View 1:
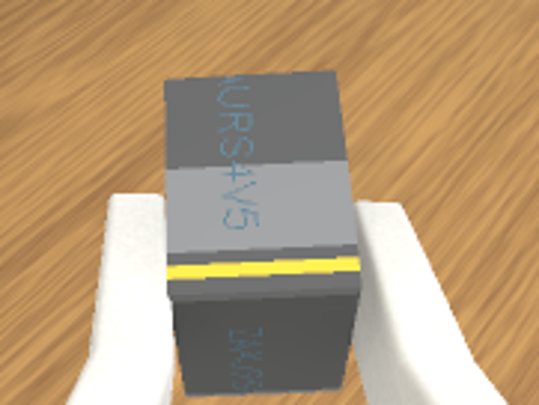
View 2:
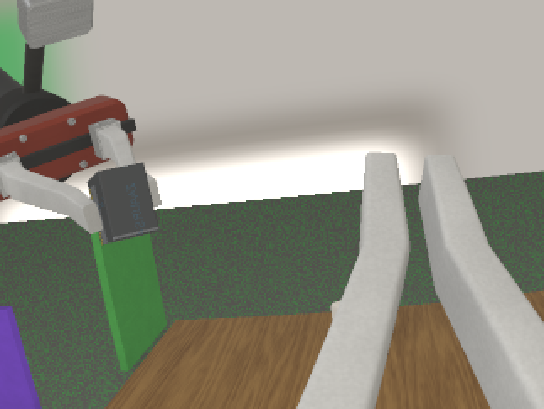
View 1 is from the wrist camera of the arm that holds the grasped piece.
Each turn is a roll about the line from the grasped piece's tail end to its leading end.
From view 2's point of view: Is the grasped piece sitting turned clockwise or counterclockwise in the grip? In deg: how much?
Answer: clockwise, 9 degrees
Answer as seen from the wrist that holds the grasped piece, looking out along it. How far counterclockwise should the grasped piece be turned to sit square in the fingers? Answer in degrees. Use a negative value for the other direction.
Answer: -9
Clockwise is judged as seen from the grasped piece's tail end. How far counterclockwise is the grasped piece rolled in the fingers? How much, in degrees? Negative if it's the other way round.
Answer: +9
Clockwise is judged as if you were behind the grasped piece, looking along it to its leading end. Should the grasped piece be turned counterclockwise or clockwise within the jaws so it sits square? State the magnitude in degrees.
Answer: clockwise, 9 degrees
